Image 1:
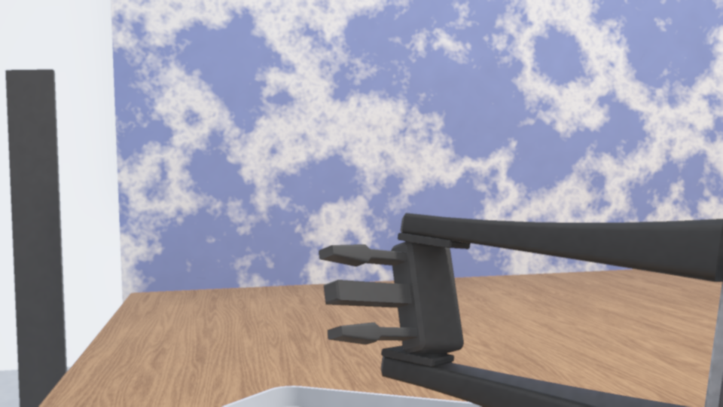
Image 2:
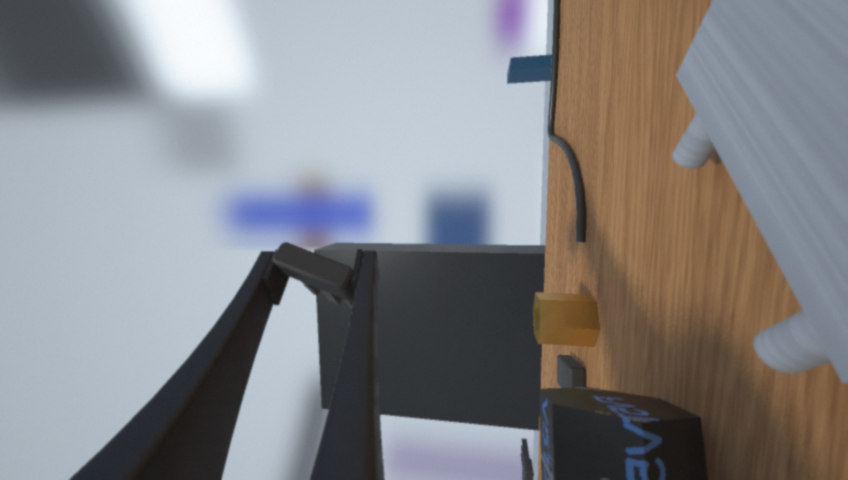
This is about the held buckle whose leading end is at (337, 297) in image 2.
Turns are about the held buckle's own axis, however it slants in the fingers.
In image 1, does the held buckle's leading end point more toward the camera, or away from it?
toward

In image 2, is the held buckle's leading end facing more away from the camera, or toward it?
away

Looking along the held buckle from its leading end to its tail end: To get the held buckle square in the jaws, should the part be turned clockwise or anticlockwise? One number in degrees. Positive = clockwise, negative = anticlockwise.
22
